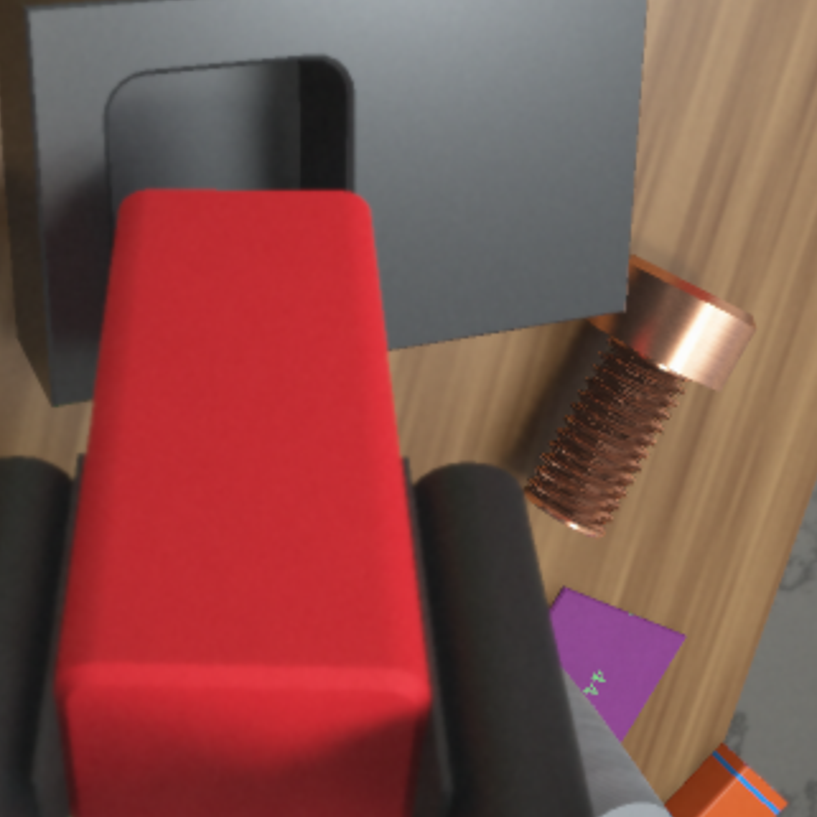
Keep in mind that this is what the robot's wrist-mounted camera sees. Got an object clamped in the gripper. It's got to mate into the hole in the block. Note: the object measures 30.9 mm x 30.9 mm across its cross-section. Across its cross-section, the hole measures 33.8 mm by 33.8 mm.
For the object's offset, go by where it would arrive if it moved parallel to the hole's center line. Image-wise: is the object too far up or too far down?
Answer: Too far down
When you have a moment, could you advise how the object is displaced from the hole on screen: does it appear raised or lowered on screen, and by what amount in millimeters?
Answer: Lowered, 8.5 mm
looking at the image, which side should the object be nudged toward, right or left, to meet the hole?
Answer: right
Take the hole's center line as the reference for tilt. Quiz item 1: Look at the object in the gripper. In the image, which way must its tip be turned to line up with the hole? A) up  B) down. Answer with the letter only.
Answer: B
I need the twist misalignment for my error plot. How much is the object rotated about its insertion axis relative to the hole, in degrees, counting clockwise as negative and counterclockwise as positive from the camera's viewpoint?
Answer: 2°
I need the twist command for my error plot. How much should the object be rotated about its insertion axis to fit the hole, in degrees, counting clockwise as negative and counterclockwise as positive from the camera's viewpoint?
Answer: -2°
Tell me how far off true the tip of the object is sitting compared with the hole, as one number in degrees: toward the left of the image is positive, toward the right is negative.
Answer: -19°
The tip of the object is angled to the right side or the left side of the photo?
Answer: It is angled to the right side.
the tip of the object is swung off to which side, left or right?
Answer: right
